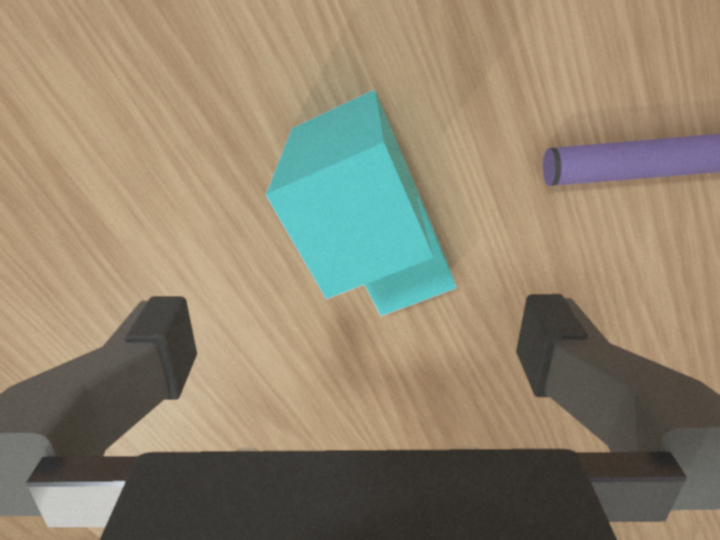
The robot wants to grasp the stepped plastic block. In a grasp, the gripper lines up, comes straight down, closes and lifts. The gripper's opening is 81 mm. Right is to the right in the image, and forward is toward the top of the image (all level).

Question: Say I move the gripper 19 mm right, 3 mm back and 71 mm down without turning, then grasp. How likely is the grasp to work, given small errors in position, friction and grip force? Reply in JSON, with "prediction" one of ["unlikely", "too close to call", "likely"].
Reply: {"prediction": "too close to call"}
